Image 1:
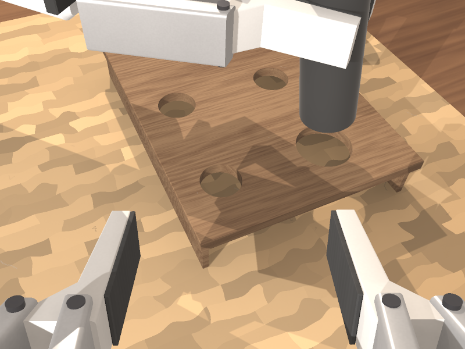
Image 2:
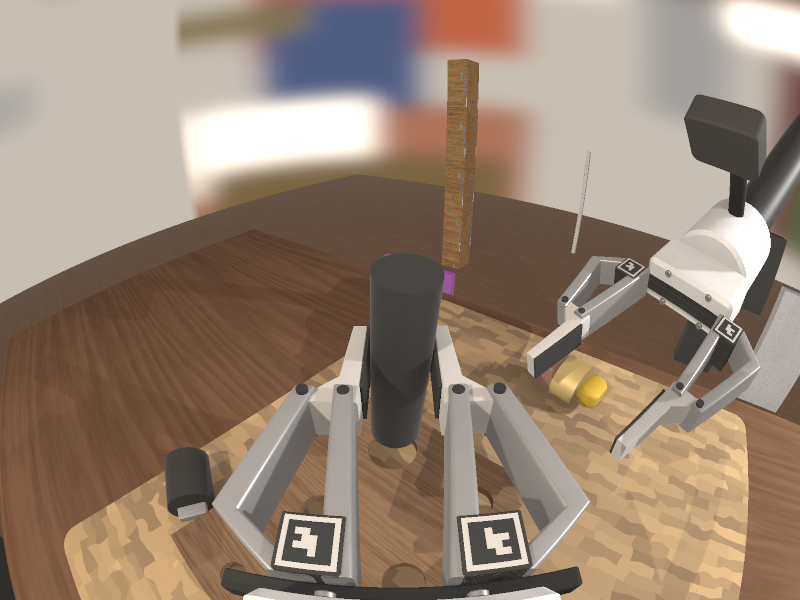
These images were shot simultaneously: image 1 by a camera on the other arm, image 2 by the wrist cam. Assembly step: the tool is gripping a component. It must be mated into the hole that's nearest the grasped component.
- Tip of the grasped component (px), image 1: (327, 112)
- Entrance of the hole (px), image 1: (324, 145)
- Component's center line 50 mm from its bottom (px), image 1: (333, 21)
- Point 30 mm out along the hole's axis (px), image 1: (335, 101)
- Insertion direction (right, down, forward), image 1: [-0.03, 0.65, 0.76]
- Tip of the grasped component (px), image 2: (395, 427)
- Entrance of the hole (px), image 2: (392, 449)
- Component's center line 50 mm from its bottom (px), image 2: (400, 366)
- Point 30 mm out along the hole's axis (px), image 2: (391, 416)
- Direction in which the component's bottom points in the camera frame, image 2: [-0.05, 0.80, 0.60]
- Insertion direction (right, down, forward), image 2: [0.00, 0.87, 0.50]
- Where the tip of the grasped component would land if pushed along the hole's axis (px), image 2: (395, 451)
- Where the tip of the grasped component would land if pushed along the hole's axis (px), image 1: (319, 146)

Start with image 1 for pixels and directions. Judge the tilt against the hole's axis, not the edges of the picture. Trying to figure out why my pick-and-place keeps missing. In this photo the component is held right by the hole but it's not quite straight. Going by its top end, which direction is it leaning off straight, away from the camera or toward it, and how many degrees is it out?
Toward the camera, 2.4°

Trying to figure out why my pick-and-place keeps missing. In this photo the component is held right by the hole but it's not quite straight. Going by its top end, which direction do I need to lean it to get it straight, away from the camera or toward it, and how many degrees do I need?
Away from the camera, 2.4°

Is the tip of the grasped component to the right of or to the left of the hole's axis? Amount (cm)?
Left, 0.22 cm

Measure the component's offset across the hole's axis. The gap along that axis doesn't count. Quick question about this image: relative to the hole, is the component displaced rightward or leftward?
It's displaced leftward.

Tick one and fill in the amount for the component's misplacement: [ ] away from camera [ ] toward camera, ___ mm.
Toward camera, 1.6 mm

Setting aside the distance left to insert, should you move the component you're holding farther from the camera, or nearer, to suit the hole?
Farther

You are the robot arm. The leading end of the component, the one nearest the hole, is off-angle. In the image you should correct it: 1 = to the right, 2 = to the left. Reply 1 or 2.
2

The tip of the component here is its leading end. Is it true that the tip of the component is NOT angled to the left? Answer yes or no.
yes

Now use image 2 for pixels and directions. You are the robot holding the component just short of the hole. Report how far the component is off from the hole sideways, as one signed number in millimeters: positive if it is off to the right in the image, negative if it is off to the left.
+1.8 mm

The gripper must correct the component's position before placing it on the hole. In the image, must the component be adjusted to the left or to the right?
To the left
